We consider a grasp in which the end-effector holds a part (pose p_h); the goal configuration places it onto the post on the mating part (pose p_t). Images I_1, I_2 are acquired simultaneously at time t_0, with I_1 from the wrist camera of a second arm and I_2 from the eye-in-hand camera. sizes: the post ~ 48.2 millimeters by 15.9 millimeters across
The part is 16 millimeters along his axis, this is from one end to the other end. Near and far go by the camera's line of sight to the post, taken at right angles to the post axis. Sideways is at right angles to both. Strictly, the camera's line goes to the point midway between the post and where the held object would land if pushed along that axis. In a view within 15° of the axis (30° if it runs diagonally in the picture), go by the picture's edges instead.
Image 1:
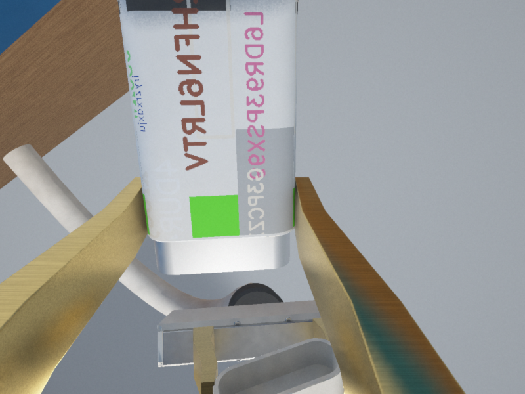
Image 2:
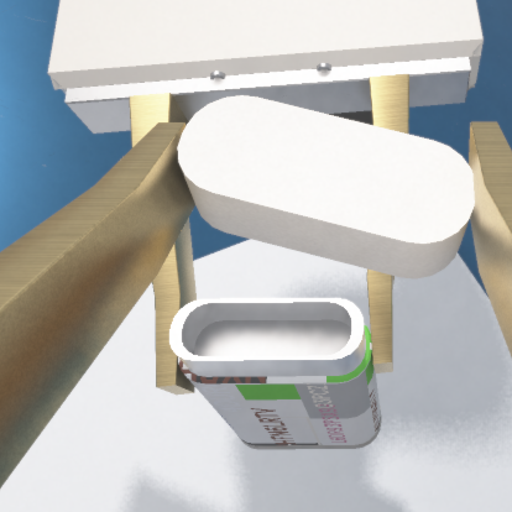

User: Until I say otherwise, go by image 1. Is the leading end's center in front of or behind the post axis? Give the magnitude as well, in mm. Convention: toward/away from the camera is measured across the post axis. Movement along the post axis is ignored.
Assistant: in front, 6 mm

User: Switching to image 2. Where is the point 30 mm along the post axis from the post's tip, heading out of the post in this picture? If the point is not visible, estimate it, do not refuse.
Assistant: [242, 275]

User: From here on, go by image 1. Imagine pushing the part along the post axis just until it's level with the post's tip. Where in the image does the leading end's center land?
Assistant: [280, 266]

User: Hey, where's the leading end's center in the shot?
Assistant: [280, 371]

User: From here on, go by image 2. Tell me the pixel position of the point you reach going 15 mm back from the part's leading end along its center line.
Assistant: [328, 167]

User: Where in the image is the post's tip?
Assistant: [267, 328]

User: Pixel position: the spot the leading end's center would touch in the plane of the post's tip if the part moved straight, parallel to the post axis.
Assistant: [346, 302]

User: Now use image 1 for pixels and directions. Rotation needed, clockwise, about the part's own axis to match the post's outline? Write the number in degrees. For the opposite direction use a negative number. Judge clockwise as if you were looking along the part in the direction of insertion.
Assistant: -14

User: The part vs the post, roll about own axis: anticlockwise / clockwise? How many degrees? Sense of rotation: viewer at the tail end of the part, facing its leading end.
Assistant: clockwise, 14°

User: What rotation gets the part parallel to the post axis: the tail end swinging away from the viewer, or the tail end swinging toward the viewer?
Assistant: toward

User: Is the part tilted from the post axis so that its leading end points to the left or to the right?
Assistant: left

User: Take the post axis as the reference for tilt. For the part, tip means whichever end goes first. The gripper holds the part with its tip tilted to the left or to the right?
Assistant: The tip is tilted to the left.

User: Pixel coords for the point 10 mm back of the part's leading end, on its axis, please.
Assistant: [281, 389]

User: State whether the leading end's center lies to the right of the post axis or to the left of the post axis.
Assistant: right

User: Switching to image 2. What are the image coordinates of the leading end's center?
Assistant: [329, 207]

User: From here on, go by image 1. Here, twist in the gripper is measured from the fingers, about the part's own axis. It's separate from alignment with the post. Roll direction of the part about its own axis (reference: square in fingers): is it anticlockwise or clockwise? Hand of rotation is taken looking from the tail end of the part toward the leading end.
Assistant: clockwise

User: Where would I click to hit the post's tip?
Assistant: [224, 260]
